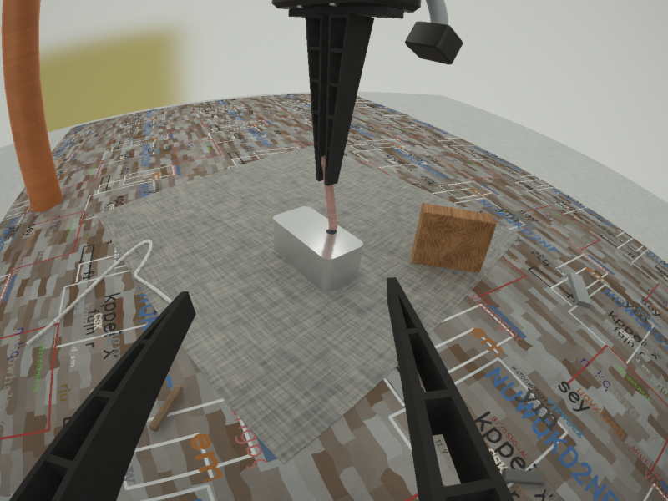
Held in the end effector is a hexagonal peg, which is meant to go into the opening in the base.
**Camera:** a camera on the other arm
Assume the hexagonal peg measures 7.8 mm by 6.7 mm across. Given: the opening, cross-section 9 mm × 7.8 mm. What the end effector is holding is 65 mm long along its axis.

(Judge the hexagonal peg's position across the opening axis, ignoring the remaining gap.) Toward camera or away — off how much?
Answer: 4.4 mm away from the camera.

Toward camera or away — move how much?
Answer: 4.4 mm toward the camera.

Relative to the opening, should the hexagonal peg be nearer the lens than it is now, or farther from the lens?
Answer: Nearer

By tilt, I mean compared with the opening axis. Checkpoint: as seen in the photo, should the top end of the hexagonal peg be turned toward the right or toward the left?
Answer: right

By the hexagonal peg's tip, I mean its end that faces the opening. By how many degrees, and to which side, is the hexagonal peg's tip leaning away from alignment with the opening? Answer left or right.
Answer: 8 degrees, right

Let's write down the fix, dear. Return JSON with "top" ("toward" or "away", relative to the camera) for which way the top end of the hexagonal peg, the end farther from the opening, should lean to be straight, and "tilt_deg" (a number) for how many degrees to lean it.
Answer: {"top": "away", "tilt_deg": 6}

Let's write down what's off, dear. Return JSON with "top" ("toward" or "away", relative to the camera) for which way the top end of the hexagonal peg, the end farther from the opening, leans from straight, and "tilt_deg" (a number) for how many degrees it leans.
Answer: {"top": "toward", "tilt_deg": 6}

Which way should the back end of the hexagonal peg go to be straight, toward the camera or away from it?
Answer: Away from the camera, by 6°.
